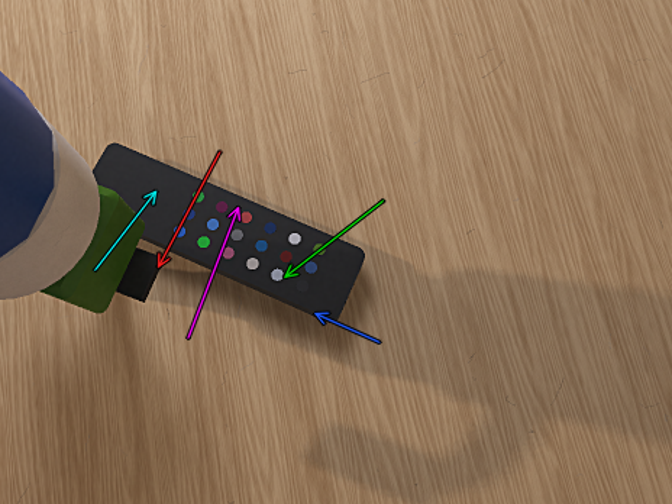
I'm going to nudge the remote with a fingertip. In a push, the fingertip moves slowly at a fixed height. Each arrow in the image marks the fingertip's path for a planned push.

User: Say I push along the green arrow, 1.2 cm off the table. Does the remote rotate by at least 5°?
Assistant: Yes.
